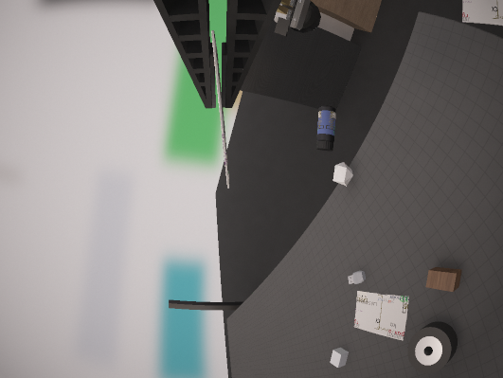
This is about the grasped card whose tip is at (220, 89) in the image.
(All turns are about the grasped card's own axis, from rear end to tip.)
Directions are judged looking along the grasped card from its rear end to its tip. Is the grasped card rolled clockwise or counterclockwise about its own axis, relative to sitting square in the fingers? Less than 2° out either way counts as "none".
counterclockwise
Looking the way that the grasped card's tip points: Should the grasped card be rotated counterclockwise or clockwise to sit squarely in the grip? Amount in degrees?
clockwise, 5°
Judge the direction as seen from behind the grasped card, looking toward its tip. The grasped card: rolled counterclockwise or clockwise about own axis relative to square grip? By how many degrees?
counterclockwise, 5°
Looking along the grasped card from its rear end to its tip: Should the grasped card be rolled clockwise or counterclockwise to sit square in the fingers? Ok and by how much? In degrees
clockwise, 5°
